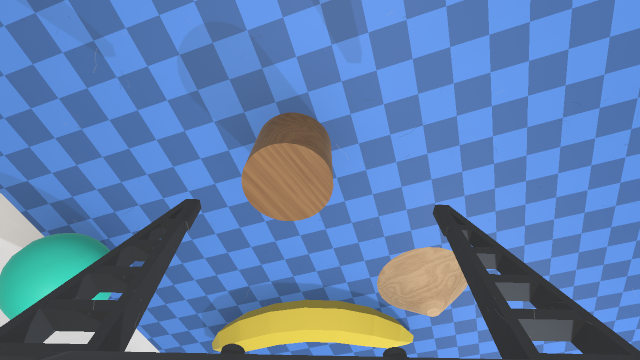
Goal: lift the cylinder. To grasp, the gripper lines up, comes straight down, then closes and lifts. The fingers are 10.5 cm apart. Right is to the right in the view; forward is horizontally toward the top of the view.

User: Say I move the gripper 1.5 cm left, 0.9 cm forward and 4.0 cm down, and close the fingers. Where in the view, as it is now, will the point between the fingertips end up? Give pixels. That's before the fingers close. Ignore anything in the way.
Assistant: (290, 150)

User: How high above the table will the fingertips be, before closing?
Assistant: 1.2 cm

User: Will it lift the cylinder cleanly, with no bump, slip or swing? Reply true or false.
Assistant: true

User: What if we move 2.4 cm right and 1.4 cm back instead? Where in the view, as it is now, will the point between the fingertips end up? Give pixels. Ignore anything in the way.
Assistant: (369, 231)
